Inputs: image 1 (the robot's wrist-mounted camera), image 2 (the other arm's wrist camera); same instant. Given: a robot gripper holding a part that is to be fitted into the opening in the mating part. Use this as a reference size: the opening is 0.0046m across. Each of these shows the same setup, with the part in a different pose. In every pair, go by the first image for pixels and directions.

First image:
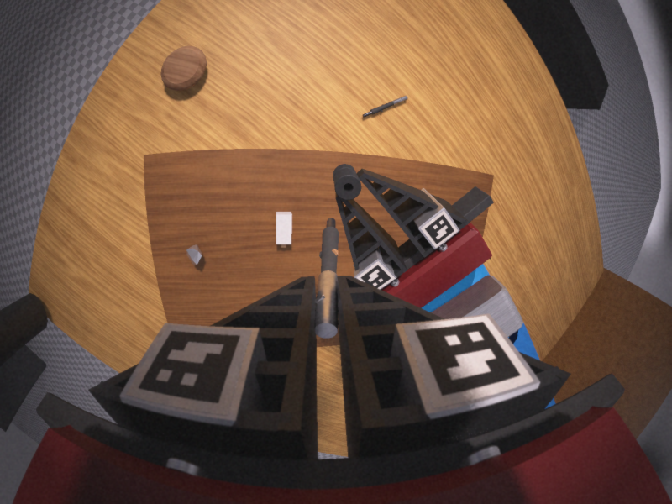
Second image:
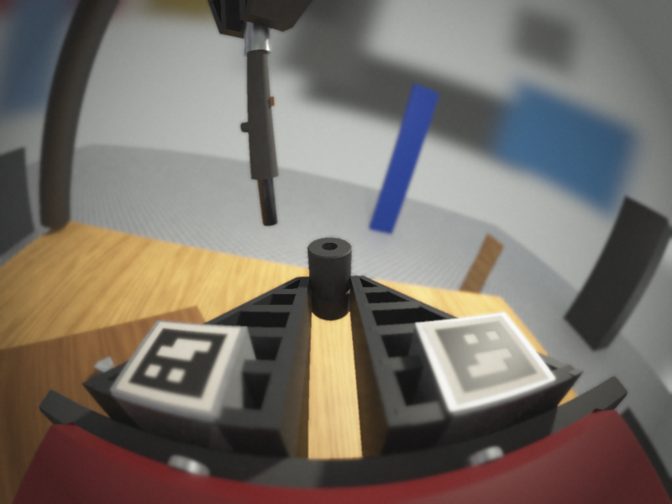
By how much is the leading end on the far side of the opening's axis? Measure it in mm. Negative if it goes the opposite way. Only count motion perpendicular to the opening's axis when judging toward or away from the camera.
12
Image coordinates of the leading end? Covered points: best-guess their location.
[331, 221]
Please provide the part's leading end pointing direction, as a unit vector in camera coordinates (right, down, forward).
[0.00, -0.52, 0.85]

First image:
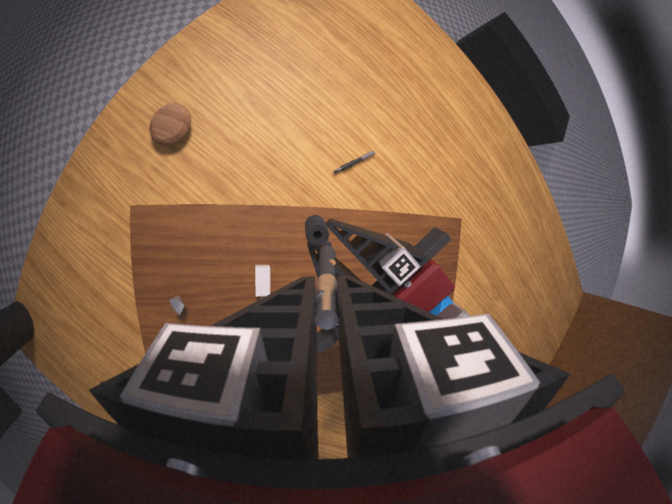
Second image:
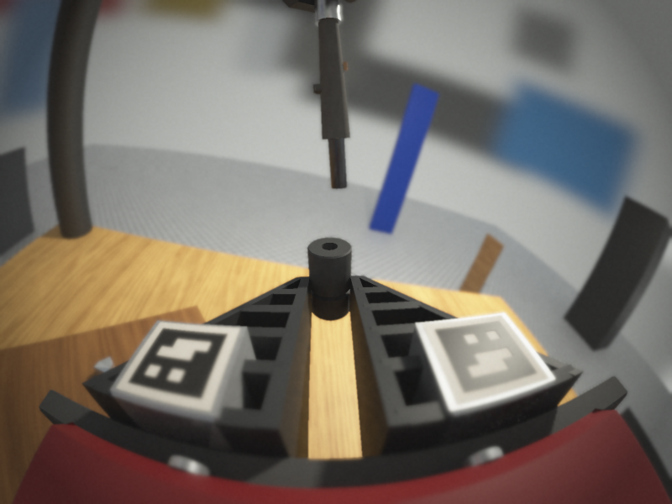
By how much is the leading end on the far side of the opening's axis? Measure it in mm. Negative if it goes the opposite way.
1
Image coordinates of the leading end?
[327, 245]
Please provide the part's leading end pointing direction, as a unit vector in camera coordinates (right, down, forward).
[-0.03, -0.31, 0.95]

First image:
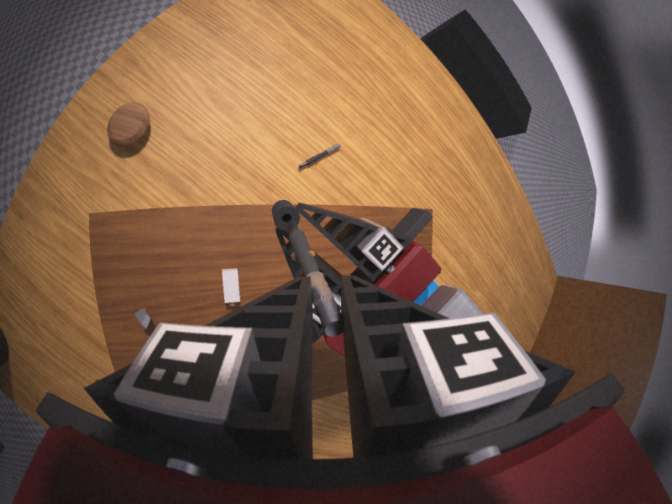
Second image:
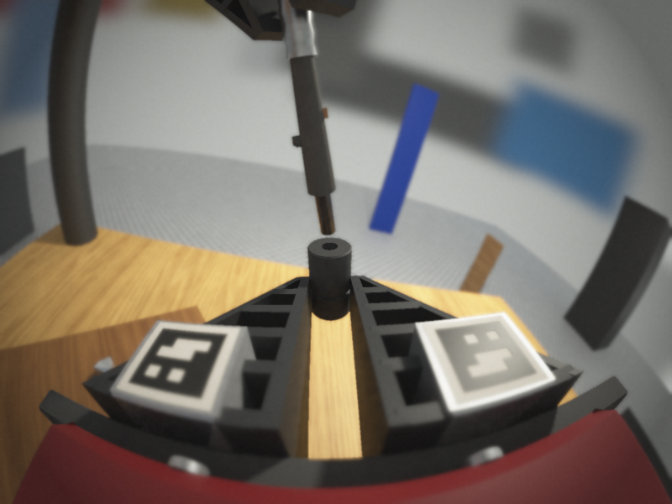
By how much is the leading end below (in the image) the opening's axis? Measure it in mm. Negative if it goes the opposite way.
2
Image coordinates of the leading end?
[292, 225]
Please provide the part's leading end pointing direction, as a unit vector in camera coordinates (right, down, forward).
[-0.31, -0.49, 0.82]

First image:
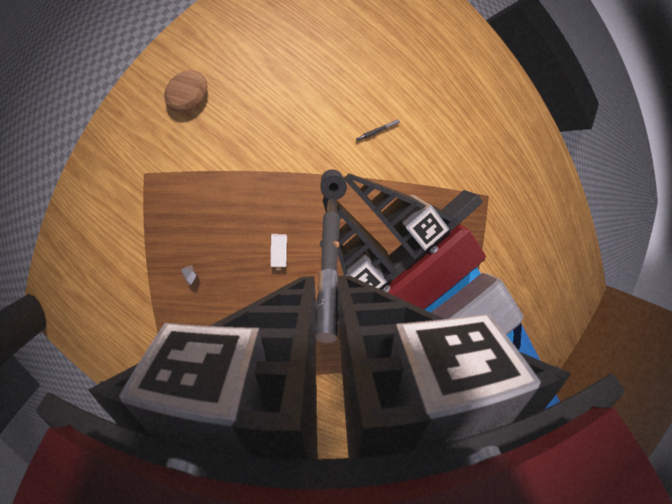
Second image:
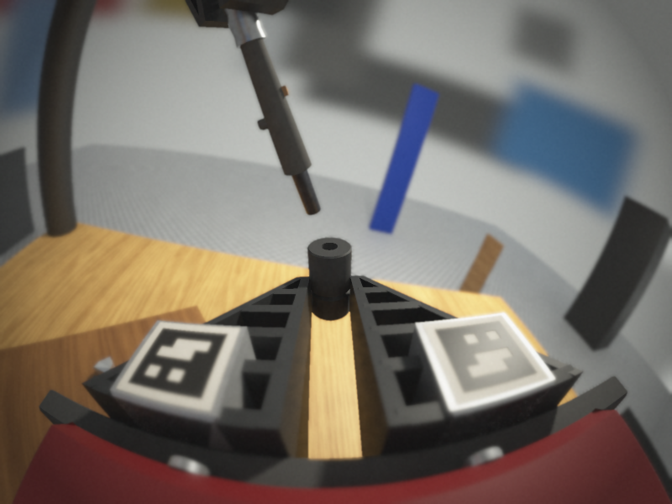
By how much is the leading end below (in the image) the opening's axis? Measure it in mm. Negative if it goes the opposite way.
5
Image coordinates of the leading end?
[332, 202]
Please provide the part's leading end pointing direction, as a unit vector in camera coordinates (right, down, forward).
[0.01, -0.68, 0.73]

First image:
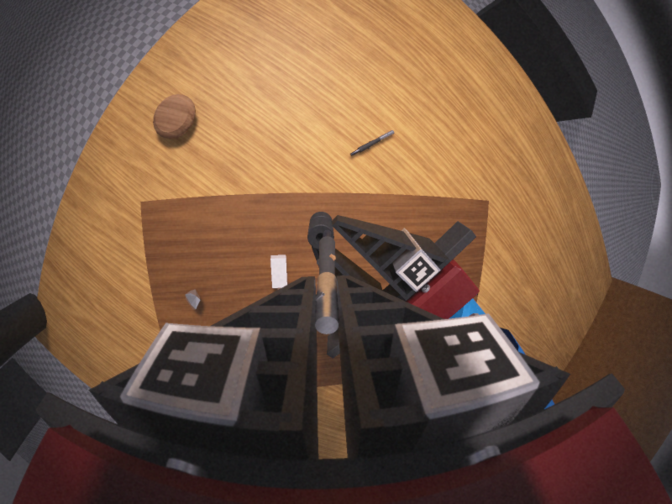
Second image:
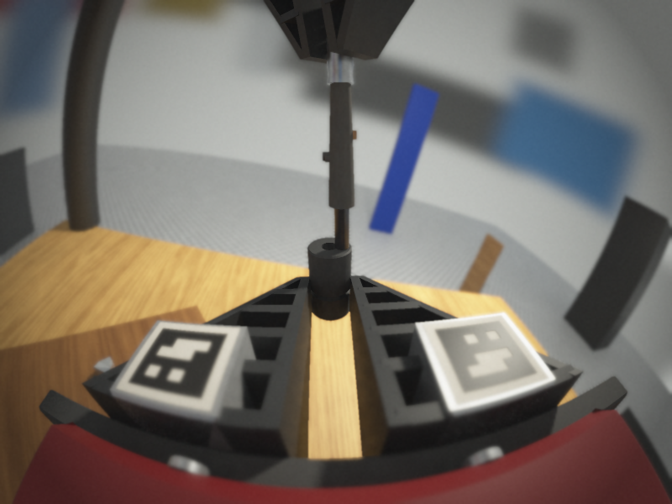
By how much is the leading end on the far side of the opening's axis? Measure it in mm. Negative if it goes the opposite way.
-2
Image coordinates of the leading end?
[327, 233]
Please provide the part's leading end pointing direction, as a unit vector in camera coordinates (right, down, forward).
[-0.03, -0.41, 0.91]
